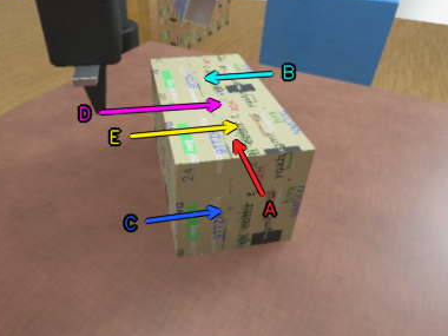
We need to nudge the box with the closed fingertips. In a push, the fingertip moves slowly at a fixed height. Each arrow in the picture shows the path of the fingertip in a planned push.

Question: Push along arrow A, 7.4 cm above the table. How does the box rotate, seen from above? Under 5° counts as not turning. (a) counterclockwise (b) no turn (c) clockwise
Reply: b
